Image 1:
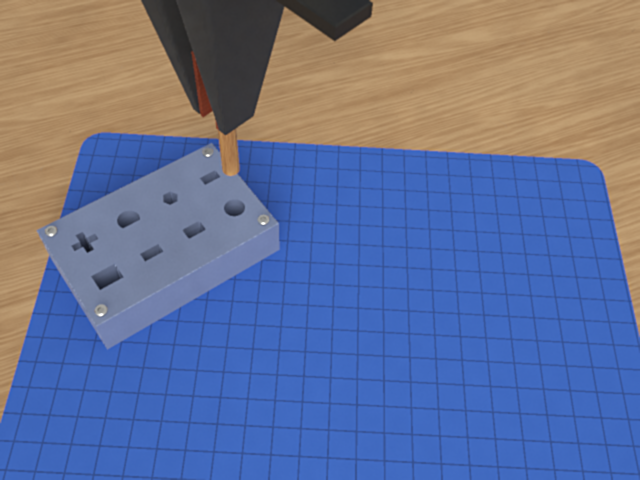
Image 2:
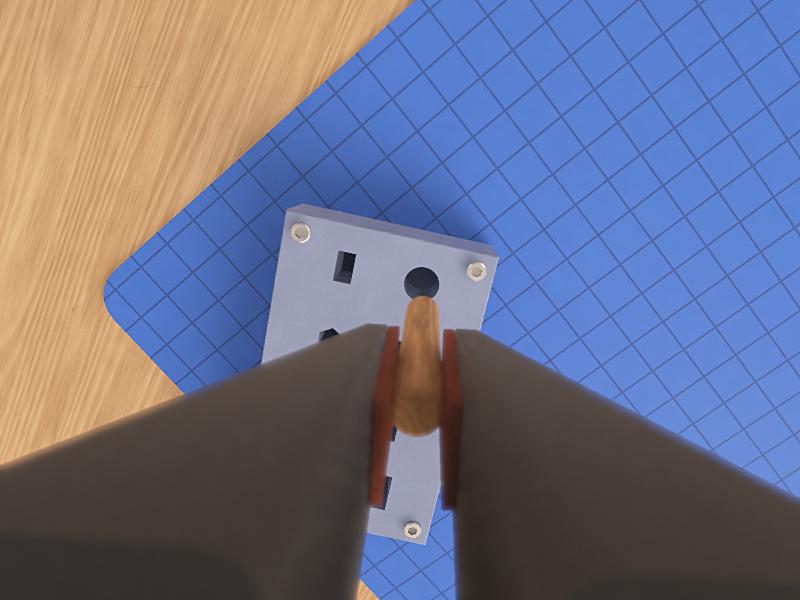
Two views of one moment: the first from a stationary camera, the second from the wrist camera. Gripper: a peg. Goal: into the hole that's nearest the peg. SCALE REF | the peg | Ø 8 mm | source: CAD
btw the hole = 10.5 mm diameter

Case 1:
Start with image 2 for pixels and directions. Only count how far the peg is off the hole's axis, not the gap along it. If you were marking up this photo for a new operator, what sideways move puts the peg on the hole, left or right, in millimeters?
Left, 0.7 mm
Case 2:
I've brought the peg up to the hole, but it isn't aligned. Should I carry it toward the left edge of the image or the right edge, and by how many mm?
The left edge, 0.7 mm
